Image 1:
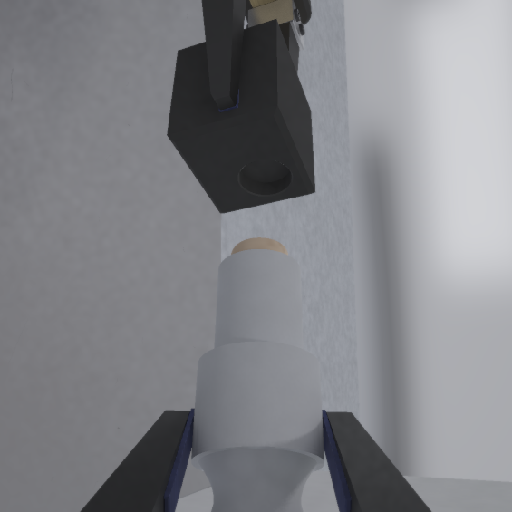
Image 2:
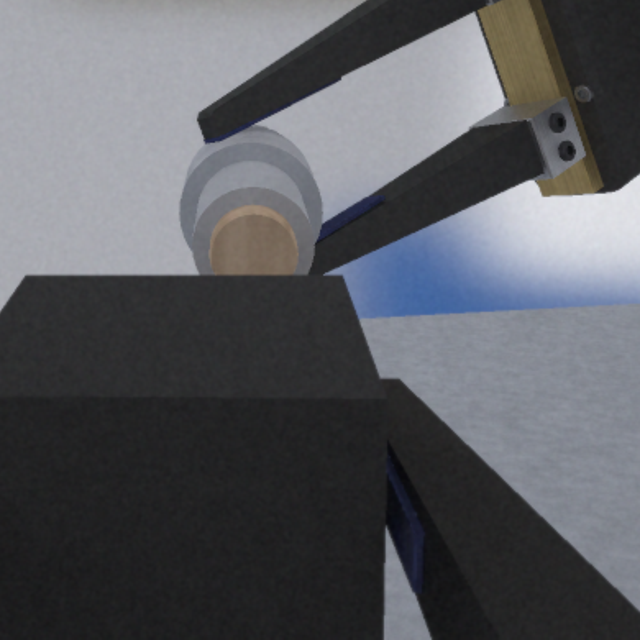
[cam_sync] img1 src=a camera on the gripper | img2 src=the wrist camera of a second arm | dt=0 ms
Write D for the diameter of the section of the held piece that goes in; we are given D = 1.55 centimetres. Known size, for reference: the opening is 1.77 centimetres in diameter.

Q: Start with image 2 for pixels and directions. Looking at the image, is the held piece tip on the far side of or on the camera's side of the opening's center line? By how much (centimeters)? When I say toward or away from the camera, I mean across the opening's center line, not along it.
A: 0.6 cm to the camera's side

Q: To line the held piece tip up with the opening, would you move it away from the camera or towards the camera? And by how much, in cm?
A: 0.6 cm away

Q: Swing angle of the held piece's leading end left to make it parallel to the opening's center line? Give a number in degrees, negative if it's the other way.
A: 0
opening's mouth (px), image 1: (265, 178)
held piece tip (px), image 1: (259, 253)
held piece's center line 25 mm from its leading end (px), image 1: (258, 337)
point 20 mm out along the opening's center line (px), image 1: (265, 227)
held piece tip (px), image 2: (253, 255)
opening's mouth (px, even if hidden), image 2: (138, 366)
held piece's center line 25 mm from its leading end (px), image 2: (251, 222)
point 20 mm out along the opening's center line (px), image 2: (150, 318)
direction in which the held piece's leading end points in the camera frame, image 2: [-0.06, 0.16, -0.98]
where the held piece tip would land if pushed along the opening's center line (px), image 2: (259, 336)
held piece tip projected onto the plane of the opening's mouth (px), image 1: (260, 142)
